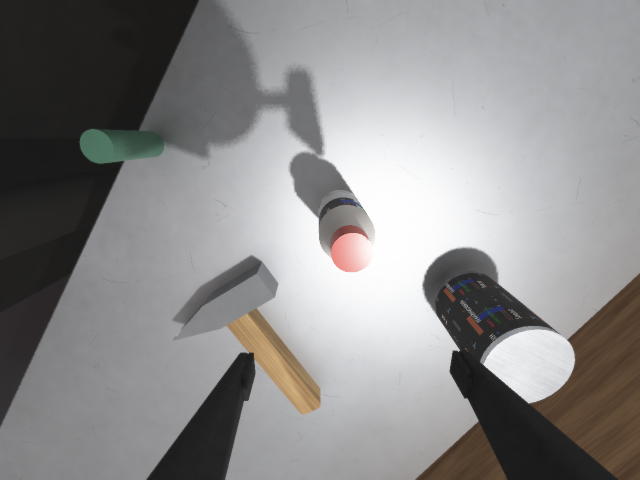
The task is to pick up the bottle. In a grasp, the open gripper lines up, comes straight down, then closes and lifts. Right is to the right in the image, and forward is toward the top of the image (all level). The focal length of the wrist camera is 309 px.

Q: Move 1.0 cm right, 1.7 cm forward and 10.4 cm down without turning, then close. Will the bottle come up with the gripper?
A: Yes.

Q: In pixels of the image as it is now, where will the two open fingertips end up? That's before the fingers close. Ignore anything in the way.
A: (294, 242) and (407, 241)

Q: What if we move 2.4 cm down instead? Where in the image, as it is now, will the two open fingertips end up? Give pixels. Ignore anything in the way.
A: (264, 328) and (430, 327)

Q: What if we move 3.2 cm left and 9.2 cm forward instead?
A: (133, 125) and (387, 124)

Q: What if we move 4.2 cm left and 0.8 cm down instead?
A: (162, 351) and (348, 349)

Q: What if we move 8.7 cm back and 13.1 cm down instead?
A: (289, 341) and (378, 340)
